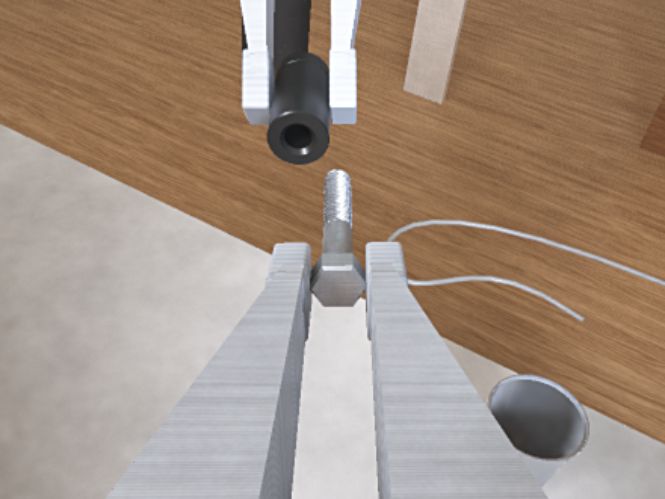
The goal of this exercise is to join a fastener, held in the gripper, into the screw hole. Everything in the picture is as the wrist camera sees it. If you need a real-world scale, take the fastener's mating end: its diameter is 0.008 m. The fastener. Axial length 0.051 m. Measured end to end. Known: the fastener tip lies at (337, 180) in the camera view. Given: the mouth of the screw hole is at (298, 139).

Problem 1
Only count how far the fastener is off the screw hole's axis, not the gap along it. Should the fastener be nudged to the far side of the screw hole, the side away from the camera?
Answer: No

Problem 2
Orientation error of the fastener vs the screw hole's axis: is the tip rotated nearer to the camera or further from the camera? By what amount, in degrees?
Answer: Further, 7°

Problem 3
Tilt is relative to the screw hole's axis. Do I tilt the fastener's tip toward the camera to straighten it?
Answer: Yes.

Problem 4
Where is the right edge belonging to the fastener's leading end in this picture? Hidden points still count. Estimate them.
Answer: (350, 181)

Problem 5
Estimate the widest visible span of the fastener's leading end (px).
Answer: 26 px

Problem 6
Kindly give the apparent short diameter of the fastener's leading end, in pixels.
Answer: 23 px

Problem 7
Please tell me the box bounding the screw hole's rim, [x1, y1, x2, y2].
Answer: [284, 127, 312, 151]

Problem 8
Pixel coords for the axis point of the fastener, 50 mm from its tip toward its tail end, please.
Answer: (338, 285)

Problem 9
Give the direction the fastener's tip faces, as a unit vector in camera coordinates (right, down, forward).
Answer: [-0.02, -0.63, 0.78]

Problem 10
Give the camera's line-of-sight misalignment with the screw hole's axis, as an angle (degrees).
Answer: 33°

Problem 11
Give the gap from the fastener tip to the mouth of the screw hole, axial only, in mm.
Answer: 18.0 mm

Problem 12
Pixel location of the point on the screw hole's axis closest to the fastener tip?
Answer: (295, 173)

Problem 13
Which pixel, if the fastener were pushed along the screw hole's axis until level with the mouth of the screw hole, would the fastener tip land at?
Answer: (338, 146)
